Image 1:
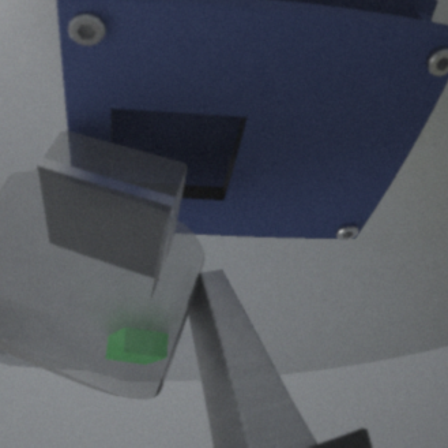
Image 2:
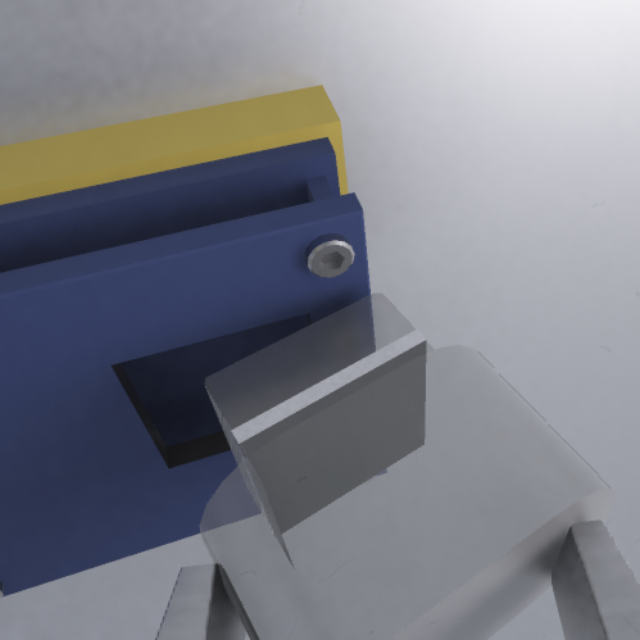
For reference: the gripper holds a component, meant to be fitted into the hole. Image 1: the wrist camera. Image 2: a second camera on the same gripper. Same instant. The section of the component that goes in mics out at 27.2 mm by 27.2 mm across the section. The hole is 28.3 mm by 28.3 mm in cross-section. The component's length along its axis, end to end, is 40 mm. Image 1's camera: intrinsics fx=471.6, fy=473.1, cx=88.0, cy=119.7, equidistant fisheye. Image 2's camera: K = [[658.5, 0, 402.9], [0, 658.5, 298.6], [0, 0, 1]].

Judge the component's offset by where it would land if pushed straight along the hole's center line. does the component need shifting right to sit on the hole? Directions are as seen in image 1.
yes
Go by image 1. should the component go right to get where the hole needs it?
yes
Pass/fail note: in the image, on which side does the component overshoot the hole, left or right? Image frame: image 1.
Left
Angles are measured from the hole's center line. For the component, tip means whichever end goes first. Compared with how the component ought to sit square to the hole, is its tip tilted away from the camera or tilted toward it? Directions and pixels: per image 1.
Away from the camera
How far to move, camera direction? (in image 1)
4.1 mm toward the camera.
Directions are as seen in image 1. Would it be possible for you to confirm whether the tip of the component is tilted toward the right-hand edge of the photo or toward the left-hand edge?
It is tilted toward the right-hand edge.
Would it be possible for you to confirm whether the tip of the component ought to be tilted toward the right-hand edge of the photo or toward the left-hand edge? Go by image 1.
It ought to be tilted toward the left-hand edge.
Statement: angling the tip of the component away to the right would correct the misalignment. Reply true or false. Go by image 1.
false
